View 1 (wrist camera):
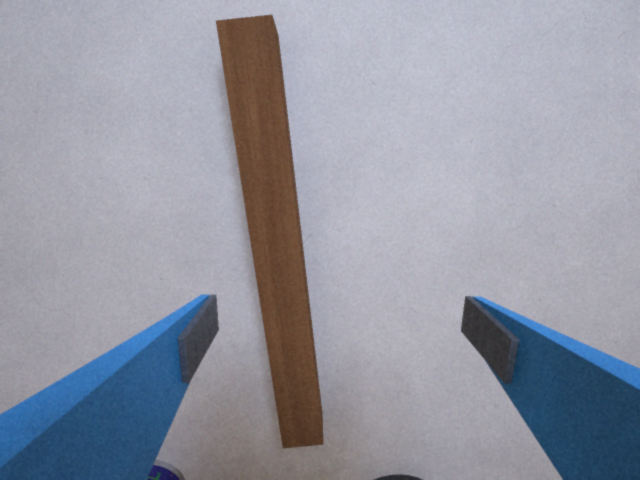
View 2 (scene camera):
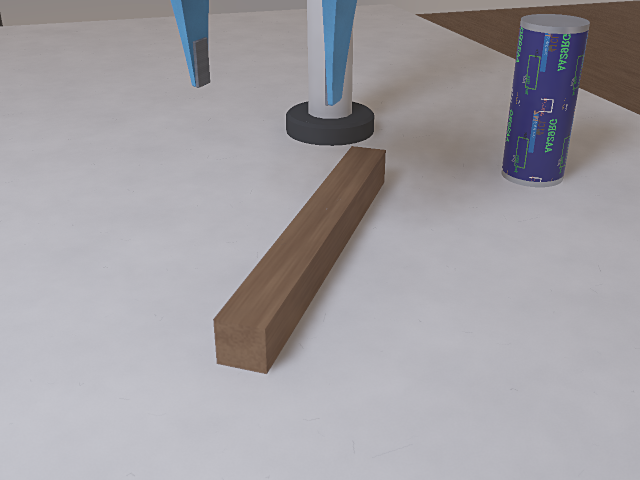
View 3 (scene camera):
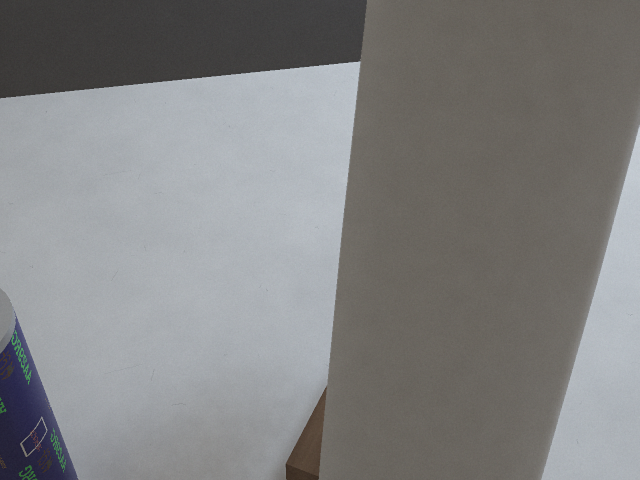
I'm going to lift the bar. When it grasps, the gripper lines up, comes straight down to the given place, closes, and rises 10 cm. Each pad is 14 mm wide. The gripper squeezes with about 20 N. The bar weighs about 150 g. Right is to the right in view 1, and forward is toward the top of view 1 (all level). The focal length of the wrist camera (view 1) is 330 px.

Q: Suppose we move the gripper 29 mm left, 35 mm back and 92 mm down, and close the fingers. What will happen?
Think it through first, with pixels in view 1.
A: Open fingertips: (217, 297) and (353, 297)
Their height above the table: 23 mm
Way in: clear.
The fingers overlap it by 6 mm from their tips.
Width at the pads: 31 mm
Once gripped, the pads press on it about 5° from head-on.
Weight: about 150 g
Center of mass: (280, 260), 23 mm horizontally from the middle of where it's gripped
The pads can hold that.
Answer: It's held firmly, and lifts cleanly.

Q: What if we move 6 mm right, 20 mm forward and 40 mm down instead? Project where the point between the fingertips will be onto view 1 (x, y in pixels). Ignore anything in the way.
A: (348, 235)

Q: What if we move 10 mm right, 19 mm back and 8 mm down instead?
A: (364, 345)

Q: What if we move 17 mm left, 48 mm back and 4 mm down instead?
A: (297, 415)

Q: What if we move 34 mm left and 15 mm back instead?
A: (250, 349)

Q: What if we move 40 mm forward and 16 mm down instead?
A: (339, 199)

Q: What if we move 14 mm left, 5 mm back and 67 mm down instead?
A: (306, 266)

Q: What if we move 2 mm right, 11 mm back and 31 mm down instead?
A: (339, 304)

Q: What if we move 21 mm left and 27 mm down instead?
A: (289, 284)
